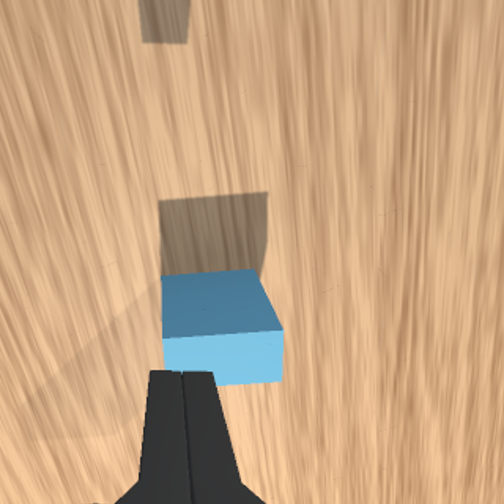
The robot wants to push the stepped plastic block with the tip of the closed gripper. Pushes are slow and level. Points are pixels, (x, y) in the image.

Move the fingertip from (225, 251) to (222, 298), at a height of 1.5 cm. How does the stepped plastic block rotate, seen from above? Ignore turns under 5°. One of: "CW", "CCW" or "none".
CW
